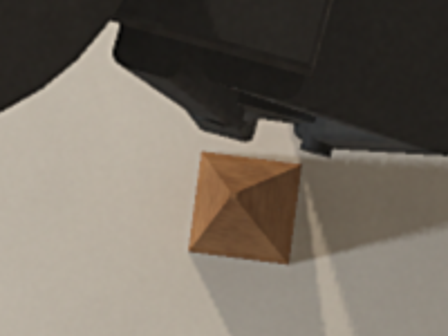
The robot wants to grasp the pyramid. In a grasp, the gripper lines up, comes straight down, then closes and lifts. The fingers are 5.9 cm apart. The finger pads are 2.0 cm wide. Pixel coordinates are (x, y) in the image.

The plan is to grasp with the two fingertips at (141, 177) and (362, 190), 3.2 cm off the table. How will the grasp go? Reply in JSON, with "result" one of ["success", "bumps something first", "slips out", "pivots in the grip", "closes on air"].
{"result": "success"}
